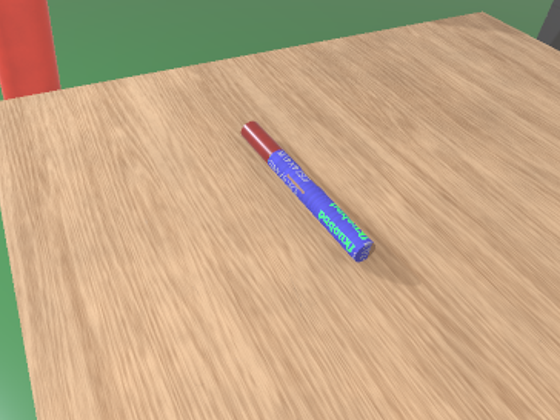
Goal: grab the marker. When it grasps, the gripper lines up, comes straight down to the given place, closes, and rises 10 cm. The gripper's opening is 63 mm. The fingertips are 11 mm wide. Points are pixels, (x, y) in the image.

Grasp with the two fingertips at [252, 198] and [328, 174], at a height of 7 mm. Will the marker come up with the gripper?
Yes.
